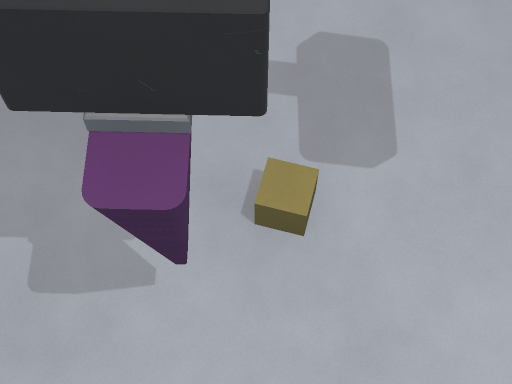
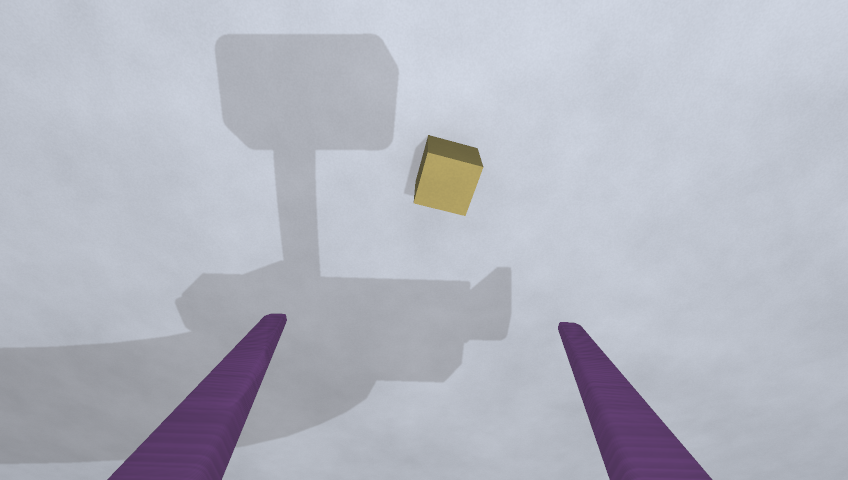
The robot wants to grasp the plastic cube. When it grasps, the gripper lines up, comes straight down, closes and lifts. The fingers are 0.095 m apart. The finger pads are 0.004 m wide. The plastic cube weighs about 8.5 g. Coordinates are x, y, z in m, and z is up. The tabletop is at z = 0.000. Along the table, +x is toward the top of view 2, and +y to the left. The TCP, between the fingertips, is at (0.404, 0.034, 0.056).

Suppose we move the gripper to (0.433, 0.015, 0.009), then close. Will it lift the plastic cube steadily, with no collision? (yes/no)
yes

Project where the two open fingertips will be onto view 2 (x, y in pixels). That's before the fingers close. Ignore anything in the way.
(356, 184) and (587, 191)

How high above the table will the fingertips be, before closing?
0.009 m

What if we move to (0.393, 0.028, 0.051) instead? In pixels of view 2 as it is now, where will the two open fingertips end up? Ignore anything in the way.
(312, 328) and (565, 335)

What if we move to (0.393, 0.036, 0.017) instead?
(315, 275) and (526, 281)

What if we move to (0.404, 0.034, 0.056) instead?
(286, 316) and (558, 324)

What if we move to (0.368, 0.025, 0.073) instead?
(316, 425) and (580, 433)

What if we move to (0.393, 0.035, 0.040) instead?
(303, 309) and (540, 316)

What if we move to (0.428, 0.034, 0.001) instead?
(316, 188) and (533, 195)

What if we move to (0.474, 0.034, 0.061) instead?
(225, 117) and (617, 128)
